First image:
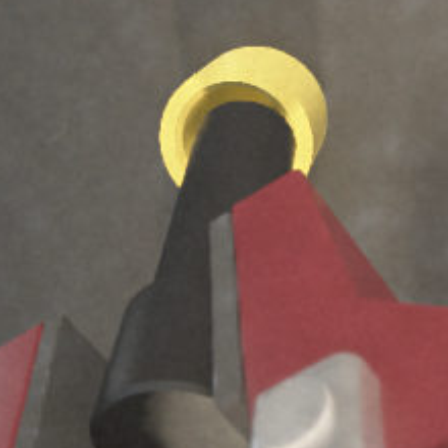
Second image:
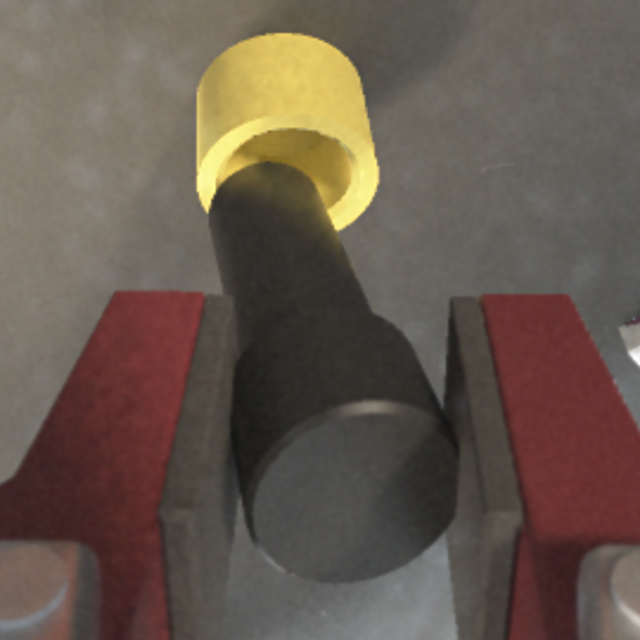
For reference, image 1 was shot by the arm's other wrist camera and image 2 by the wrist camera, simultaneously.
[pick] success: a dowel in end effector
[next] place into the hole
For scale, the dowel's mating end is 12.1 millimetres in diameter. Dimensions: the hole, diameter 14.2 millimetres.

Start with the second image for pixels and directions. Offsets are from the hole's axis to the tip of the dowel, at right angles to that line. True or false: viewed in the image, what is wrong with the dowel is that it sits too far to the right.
False
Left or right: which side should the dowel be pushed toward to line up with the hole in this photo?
right
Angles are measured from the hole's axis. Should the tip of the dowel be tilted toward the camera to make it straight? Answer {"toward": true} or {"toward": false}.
{"toward": true}
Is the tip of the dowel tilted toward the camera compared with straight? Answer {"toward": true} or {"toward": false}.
{"toward": false}
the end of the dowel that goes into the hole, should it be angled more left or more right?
right
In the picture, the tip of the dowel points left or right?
left
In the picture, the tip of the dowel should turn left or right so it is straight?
right
